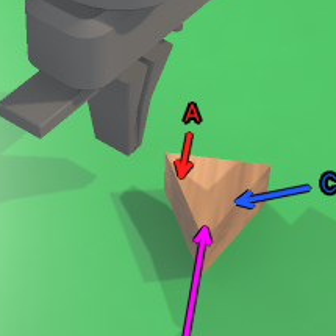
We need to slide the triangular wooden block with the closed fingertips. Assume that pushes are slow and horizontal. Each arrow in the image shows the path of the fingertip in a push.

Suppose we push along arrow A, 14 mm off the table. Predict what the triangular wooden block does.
It slides, and turns counterclockwise by about 25° (seen from above).
